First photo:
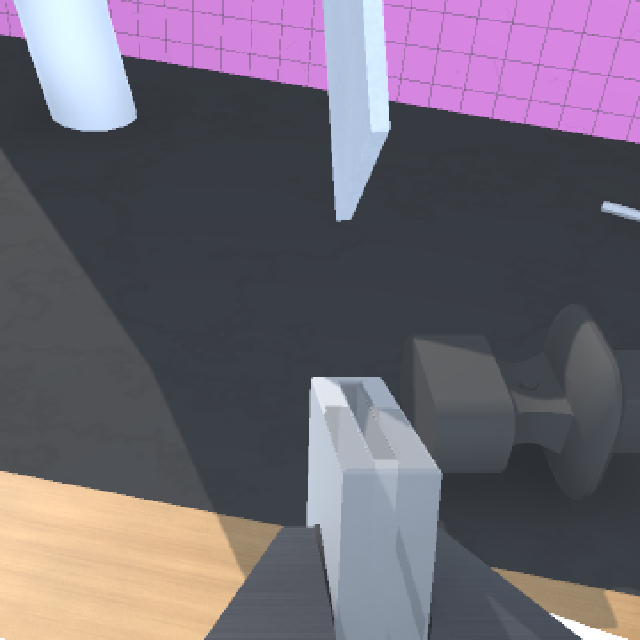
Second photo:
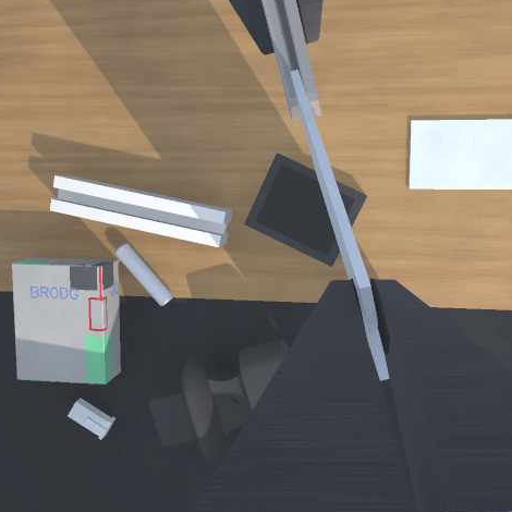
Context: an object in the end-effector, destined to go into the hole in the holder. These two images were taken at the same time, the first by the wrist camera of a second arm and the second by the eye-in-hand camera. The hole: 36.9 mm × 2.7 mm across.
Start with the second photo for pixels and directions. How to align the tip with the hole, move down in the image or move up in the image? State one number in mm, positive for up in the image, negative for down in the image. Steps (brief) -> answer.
Tip at (306, 123), hole at (291, 54)
Gap along the axis ≈ 27.7 mm
Pushed straight in, it lands at (303, 100)
Its miss has a component of 45.7 px down in the image
Scale that way ≈ 3.06 px/mm
Offset = 45.7 / 3.06 = 14.9 mm
Answer: 14.9
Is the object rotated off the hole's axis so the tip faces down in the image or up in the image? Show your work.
Tip at (306, 123)
50 mm back along its center line: (344, 240)
If it were straight, that would be at (316, 185)
The difference has a component of 59.8 px down in the image
At about 3.88 px/mm, that's 59.8 / 3.88 = 15.4 mm
Its rear end leans asin(15.4 / 50) = 18° that way, so its tip points up in the image
Answer: up
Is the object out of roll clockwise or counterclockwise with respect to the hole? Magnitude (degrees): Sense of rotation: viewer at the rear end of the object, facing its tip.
1° counterclockwise
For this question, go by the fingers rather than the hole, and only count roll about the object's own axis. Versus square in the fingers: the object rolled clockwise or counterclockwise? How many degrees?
13° counterclockwise
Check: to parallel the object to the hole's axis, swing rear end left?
yes
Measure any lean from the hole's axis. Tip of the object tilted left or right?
Left
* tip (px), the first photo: (359, 182)
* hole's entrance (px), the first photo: (365, 415)
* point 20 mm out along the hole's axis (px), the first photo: (374, 254)
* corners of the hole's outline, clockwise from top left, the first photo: (340, 382), (358, 382), (399, 458), (375, 458)
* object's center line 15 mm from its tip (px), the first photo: (352, 67)
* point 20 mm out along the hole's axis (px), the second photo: (293, 66)
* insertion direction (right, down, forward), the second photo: [-0.01, -0.49, 0.87]
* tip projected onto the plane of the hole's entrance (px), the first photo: (349, 386)
